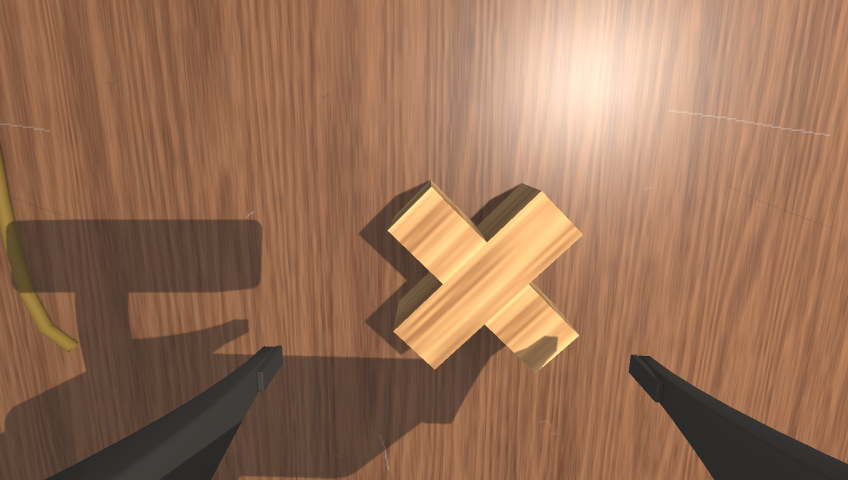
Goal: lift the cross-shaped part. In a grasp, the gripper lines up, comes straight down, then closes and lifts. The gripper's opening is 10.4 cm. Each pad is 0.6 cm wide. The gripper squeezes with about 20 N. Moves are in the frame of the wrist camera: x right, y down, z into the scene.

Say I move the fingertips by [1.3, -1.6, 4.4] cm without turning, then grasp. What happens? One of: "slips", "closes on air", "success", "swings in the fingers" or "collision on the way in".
success

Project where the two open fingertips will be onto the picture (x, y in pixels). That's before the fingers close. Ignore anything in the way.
[350, 285] and [610, 292]
